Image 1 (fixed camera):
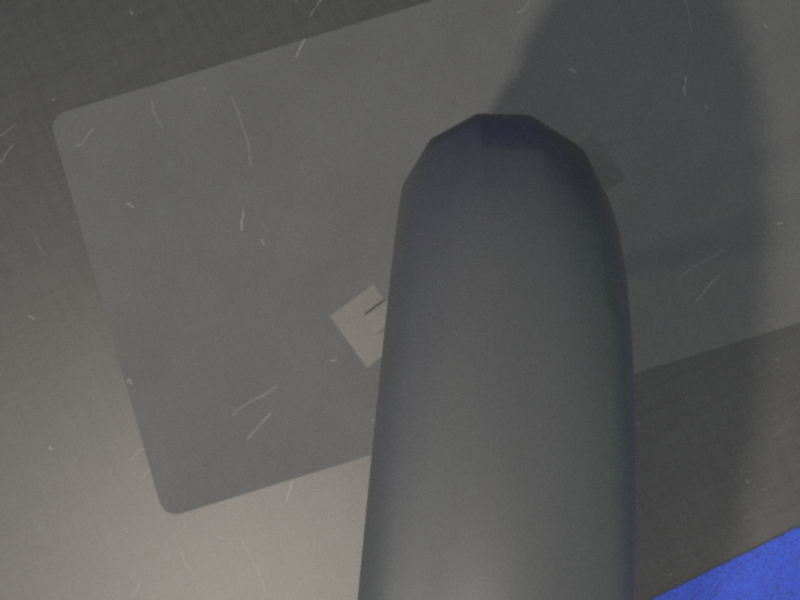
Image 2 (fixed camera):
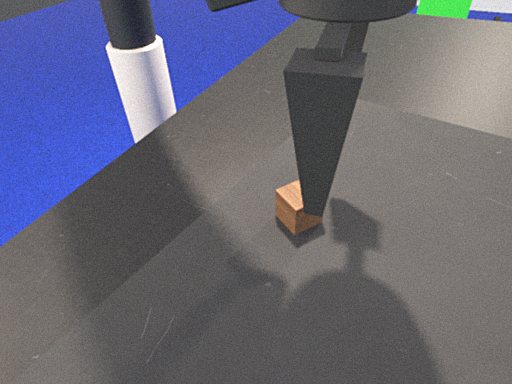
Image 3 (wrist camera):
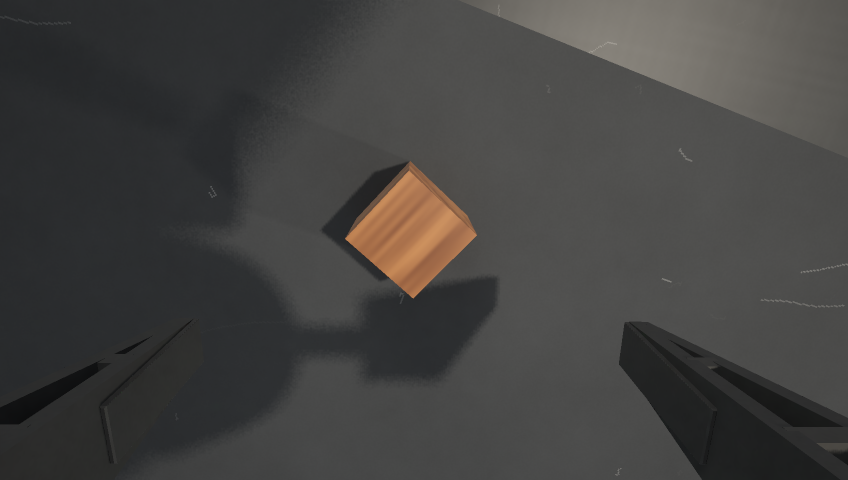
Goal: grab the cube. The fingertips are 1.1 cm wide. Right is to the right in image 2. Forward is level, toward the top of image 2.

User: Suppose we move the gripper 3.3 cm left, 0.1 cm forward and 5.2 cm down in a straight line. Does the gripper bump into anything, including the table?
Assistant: No.
